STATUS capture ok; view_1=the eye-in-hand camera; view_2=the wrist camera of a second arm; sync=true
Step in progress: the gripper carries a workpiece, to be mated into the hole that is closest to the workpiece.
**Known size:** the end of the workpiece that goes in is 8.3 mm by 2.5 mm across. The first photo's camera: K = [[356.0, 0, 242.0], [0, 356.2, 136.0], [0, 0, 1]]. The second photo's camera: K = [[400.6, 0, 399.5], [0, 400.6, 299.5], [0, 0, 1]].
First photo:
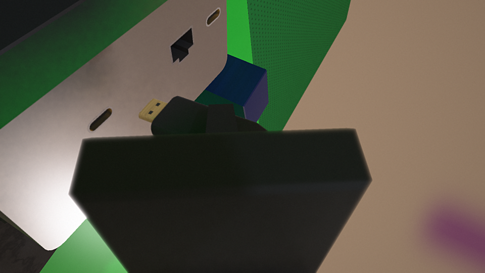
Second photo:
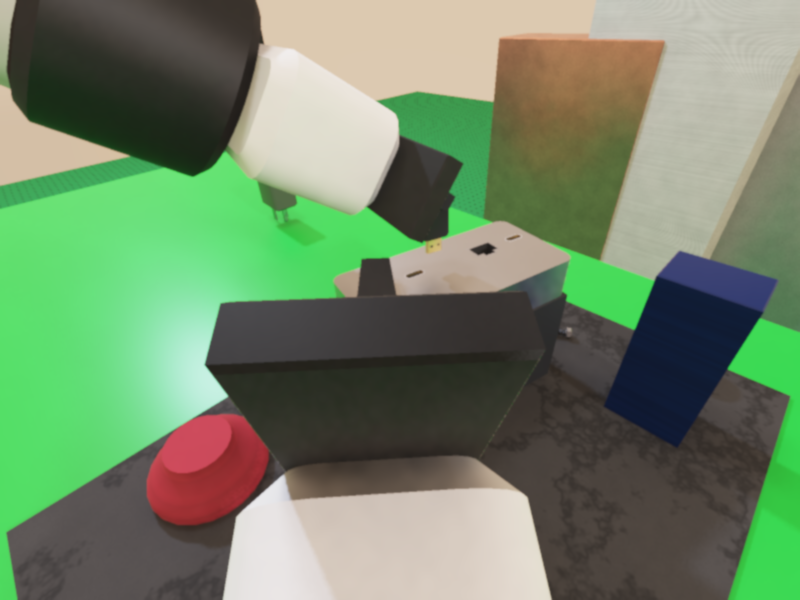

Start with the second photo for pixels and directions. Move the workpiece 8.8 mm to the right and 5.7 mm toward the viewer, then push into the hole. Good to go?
Not yet. That move goes the wrong way. Tilt the workpiece's back end 6 degrees toward the viewer, pivoting on its tip. Shift the workpiece 8.8 mm to the left and 5.7 mm toward the viewer. Then push it straight in.
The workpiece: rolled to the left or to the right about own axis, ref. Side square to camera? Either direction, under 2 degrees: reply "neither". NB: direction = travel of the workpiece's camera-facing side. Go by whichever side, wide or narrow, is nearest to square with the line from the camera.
right
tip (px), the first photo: (146, 108)
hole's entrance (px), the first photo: (100, 119)
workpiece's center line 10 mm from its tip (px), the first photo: (173, 118)
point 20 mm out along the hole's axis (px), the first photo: (154, 147)
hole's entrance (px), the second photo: (414, 274)
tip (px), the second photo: (433, 251)
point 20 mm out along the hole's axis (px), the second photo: (413, 235)
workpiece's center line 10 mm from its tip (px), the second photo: (433, 230)
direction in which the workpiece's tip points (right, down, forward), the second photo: [0.04, 0.86, 0.51]
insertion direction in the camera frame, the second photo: [0.04, 0.80, 0.60]
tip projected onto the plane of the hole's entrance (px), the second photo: (433, 267)
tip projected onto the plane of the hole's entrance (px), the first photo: (125, 97)
